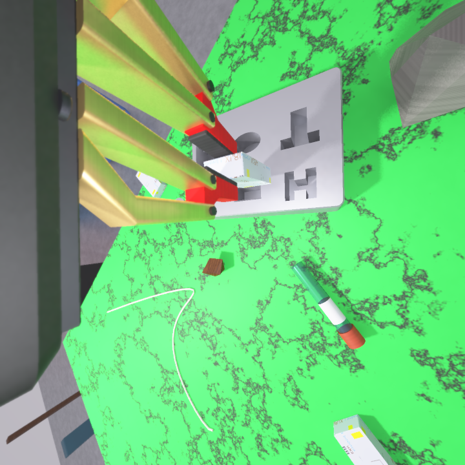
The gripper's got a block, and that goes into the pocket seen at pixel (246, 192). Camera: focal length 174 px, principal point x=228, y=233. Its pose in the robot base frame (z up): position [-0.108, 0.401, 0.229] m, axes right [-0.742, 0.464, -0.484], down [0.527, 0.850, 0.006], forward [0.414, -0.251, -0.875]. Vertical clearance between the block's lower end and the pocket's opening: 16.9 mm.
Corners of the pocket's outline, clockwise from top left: x=235, y=187, x=259, y=183, x=259, y=197, x=235, y=200
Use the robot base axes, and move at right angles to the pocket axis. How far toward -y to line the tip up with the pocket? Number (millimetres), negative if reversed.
2.4
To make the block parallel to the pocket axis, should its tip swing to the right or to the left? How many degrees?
Right, 0.6°
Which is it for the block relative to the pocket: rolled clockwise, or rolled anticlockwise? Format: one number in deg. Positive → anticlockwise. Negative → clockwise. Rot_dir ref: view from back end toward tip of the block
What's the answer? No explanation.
0.0
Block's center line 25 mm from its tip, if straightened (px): x=245, y=169
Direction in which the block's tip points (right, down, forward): [0.47, -0.18, 0.87]
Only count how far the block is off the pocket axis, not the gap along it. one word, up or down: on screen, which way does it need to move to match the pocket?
down
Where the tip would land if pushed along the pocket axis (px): x=262, y=183
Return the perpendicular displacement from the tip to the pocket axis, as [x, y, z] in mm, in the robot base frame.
[18.1, -2.4, 0.0]
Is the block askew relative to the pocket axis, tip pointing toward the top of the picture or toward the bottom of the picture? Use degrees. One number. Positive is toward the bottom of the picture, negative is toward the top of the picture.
-9.9
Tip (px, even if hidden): x=256, y=178
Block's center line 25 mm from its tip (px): x=246, y=175
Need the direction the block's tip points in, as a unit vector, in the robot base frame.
[-0.08, -0.15, -0.98]
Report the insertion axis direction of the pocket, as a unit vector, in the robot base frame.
[0.00, 0.00, -1.00]
